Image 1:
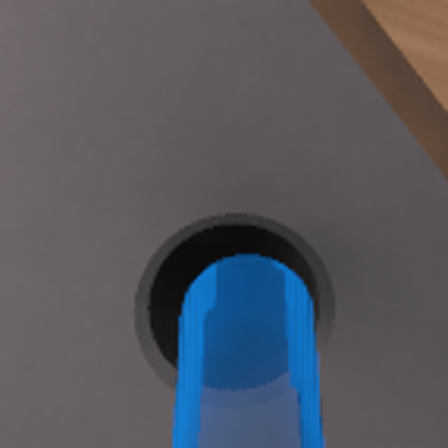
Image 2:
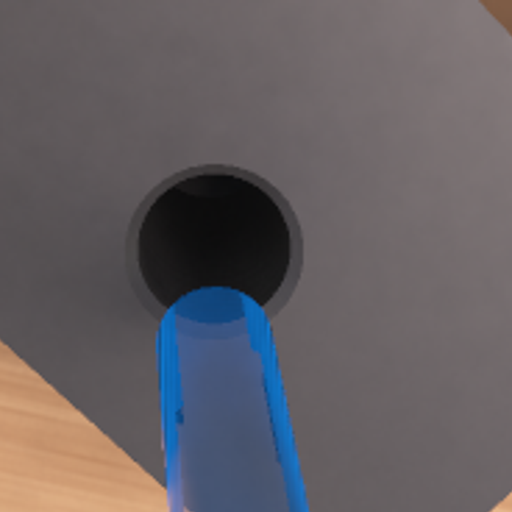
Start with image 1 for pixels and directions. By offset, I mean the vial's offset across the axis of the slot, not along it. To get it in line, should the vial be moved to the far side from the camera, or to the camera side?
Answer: To the far side from the camera, 3.4 mm.

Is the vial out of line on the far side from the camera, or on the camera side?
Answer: On the camera side, 3.4 mm.

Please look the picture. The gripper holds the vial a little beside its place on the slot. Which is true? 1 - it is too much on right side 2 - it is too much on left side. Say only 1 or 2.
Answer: 1

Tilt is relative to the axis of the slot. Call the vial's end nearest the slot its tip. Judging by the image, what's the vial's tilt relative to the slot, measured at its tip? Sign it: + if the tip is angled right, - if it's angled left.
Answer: 2°
